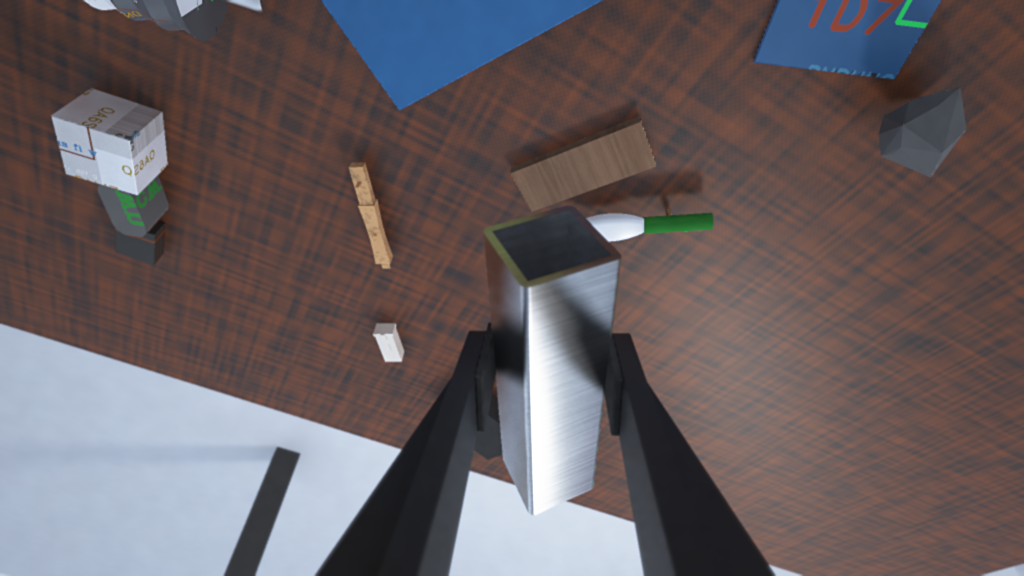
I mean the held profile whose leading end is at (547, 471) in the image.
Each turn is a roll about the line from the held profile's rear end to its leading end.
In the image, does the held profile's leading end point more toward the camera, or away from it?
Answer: Away

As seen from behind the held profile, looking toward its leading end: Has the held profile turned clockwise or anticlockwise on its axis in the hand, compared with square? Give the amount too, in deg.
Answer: 27° anticlockwise

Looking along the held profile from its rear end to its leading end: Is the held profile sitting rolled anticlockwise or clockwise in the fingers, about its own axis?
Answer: Anticlockwise

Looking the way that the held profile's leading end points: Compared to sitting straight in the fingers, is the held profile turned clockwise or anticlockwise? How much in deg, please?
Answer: 27° anticlockwise
